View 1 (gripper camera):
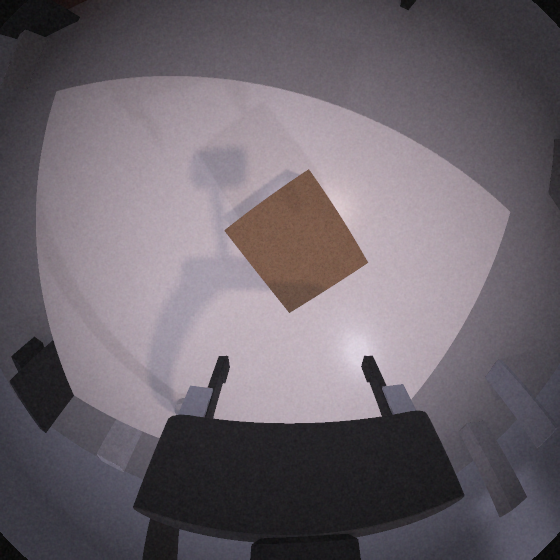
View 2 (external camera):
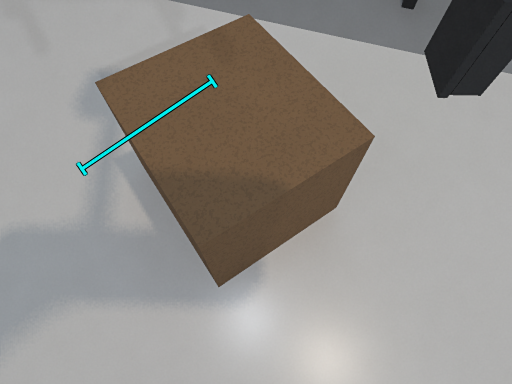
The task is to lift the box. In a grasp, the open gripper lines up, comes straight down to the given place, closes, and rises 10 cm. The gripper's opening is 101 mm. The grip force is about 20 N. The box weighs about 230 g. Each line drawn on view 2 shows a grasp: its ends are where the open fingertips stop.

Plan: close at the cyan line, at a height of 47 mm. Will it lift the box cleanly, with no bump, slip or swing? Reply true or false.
false
